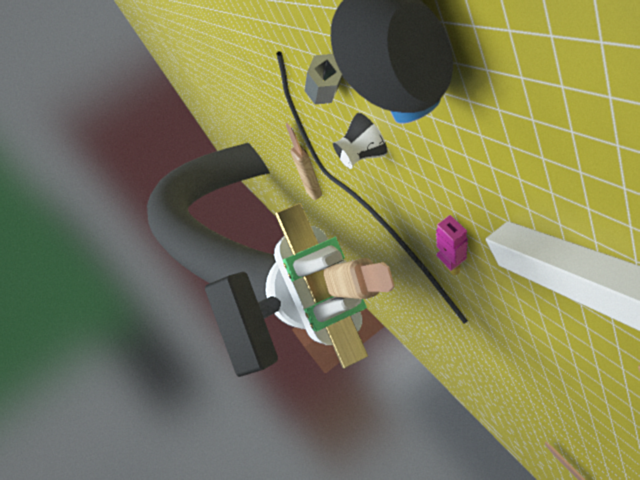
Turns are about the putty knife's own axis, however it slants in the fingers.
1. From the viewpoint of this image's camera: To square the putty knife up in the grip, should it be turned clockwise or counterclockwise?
Counterclockwise

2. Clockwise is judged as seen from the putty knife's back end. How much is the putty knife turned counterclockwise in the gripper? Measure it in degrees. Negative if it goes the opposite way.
+7
